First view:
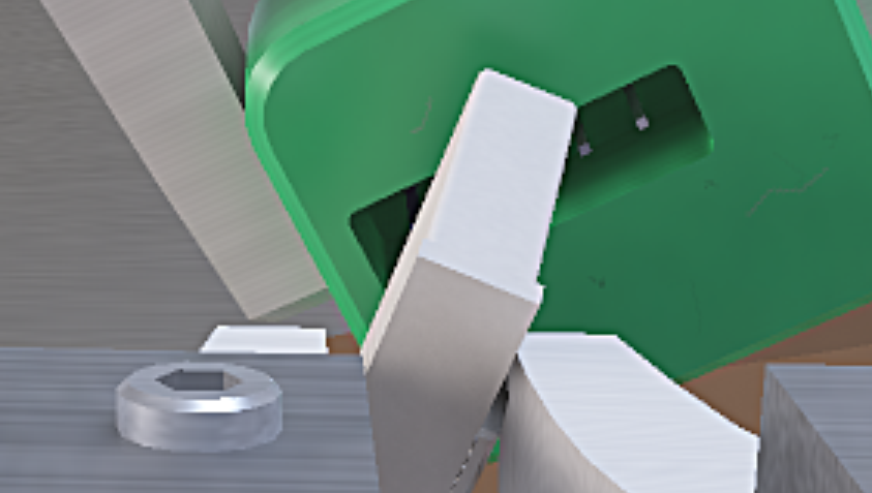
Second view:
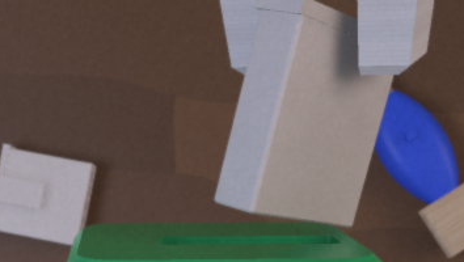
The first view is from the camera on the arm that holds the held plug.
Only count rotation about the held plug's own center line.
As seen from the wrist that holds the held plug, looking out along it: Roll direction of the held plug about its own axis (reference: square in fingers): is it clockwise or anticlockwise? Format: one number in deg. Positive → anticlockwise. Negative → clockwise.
-17
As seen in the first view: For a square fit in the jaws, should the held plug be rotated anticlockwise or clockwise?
anticlockwise
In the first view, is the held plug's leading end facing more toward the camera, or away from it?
away
